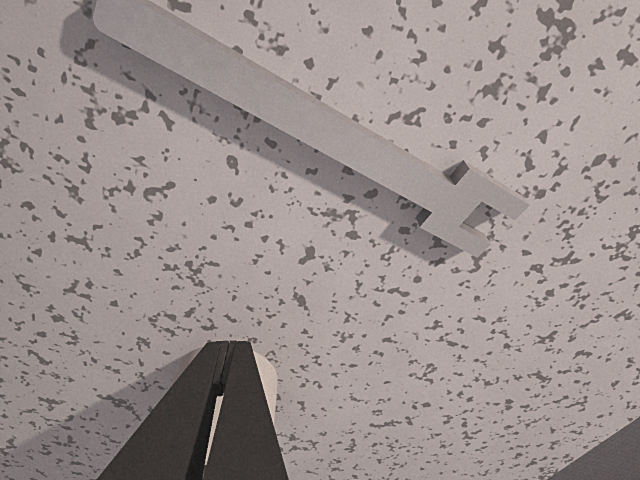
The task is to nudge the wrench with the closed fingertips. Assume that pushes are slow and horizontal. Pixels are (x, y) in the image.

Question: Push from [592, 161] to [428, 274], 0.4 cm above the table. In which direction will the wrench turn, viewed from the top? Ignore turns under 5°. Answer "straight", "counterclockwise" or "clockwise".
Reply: clockwise
